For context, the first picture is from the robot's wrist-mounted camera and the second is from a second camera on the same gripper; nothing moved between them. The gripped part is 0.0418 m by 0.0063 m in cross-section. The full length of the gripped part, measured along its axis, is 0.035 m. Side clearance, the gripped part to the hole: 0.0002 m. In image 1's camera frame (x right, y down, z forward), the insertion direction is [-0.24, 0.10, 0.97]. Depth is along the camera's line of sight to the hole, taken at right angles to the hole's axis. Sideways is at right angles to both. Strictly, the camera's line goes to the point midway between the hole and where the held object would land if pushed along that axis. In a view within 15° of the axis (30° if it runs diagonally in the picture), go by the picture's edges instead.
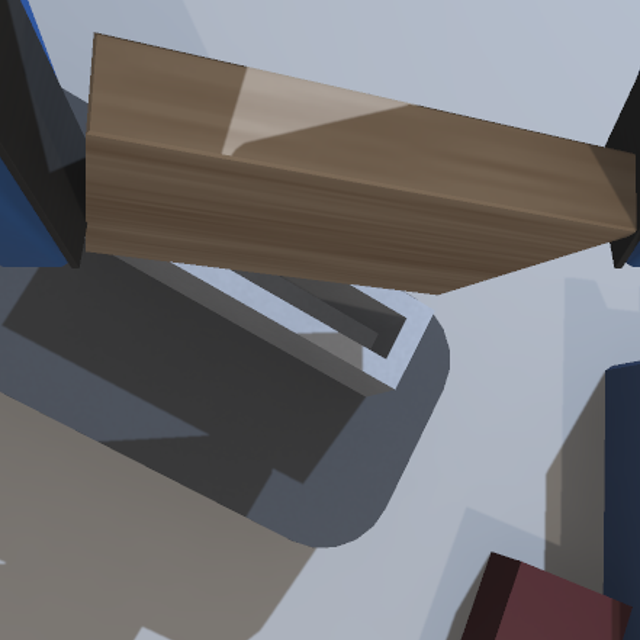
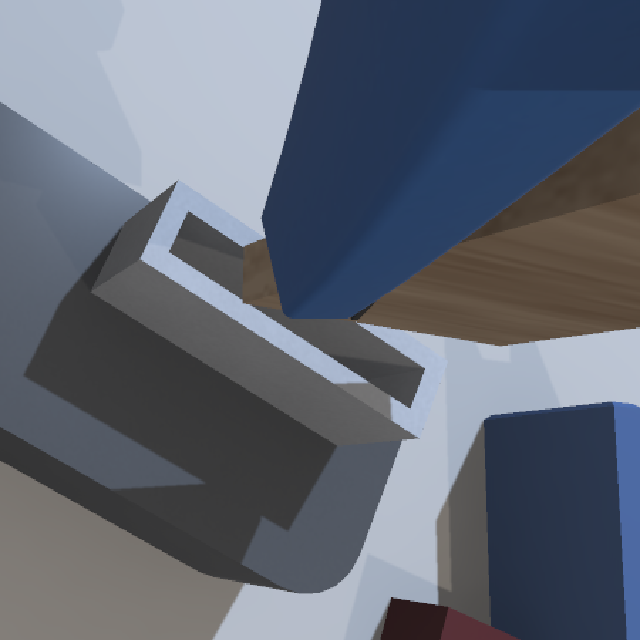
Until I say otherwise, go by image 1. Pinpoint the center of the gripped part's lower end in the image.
[278, 248]

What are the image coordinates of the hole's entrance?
[263, 261]

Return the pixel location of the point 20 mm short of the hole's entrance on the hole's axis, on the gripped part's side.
[287, 213]

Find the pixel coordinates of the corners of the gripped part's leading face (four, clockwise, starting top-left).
[90, 193], [439, 246], [437, 295], [85, 251]

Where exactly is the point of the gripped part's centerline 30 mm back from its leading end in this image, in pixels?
[378, 168]

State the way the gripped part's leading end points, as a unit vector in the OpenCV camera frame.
[-0.35, 0.04, 0.94]

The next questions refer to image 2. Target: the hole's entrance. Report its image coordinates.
[302, 312]

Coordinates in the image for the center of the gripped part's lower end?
[381, 300]

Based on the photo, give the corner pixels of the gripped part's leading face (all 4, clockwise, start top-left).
[242, 246], [499, 298], [498, 346], [240, 303]

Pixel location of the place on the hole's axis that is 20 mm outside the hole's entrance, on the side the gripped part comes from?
[435, 266]

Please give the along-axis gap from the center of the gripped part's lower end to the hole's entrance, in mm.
12.7 mm

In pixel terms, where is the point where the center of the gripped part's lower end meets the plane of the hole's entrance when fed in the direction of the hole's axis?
[304, 325]

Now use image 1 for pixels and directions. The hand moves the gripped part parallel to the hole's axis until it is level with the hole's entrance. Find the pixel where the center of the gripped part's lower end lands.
[264, 274]

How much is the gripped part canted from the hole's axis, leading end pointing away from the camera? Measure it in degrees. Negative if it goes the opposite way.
0

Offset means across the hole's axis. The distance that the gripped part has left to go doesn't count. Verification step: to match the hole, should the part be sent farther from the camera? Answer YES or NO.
YES

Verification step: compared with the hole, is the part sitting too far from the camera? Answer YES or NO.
NO

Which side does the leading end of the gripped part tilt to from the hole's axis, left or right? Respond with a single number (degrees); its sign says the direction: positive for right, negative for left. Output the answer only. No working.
-7

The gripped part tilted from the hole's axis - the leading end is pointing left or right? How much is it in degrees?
Left, 7 degrees

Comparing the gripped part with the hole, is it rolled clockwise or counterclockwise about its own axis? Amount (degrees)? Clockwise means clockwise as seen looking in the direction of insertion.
Counterclockwise, 25 degrees

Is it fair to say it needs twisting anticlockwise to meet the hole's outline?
No

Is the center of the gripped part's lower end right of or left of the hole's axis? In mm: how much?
Right, 0.9 mm

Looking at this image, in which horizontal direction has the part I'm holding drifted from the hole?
To the right.

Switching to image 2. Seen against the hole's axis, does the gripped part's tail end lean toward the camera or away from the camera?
Away

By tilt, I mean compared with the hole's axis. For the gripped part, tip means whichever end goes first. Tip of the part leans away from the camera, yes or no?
No
